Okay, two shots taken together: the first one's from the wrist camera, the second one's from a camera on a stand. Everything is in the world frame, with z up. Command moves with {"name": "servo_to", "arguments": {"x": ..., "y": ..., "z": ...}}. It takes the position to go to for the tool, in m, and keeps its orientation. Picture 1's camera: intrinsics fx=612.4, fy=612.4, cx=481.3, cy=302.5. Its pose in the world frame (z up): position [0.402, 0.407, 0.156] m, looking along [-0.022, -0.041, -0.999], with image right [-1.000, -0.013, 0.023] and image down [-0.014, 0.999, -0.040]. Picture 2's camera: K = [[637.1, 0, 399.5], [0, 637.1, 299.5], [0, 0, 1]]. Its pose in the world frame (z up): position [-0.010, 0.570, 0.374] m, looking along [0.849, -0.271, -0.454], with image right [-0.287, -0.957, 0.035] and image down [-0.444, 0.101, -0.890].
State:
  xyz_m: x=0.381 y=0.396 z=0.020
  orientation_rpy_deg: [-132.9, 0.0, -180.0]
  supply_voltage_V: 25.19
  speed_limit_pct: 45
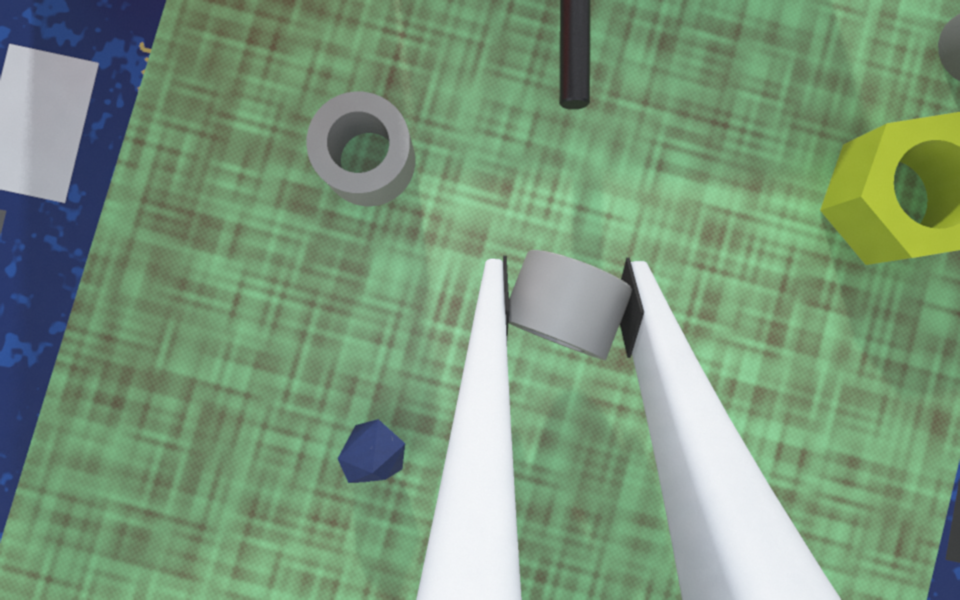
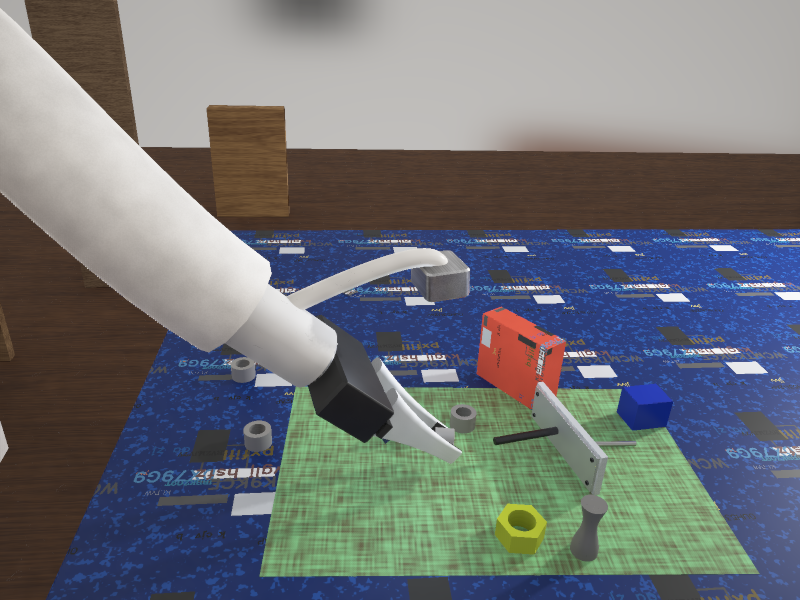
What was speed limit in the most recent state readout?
45%
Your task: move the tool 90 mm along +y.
{"name": "servo_to", "arguments": {"x": 0.381, "y": 0.486, "z": 0.020}}
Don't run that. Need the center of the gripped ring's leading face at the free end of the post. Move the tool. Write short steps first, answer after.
Now at x=0.381 y=0.396 z=0.020
Move by x=0.000 y=-0.039 z=-0.006
x: 0.381 + 0.000 = 0.381
y: 0.396 - 0.039 = 0.357
z: 0.020 - 0.006 = 0.014
Answer: {"name": "servo_to", "arguments": {"x": 0.381, "y": 0.357, "z": 0.014}}
